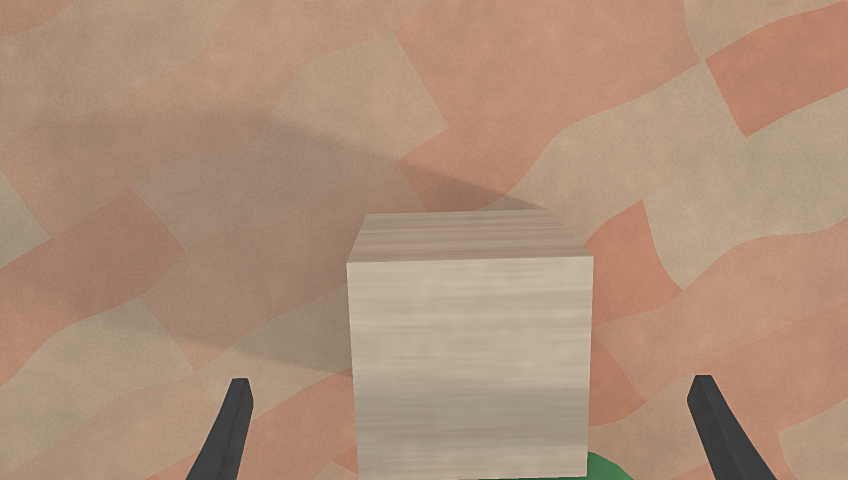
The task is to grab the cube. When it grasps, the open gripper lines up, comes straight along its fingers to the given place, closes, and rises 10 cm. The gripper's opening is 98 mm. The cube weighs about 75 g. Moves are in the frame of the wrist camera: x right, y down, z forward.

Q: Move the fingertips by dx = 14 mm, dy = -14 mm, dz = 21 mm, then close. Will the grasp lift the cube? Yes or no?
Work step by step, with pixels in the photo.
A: Open fingertips: [325, 318] and [711, 315]
Their height above the table: 19 mm
Way in: clear.
The fingers overlap it by 36 mm from their tips.
Width at the pads: 49 mm
Once gripped, the pads press on it head-on.
Weight: about 75 g
Center of mass: [464, 330]
The pads can hold that.
Answer: Yes

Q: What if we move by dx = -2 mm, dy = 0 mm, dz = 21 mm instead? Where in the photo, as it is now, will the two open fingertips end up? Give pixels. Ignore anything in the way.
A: [263, 371] and [649, 369]

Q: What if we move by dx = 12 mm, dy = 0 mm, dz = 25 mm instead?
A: [320, 369] and [698, 366]
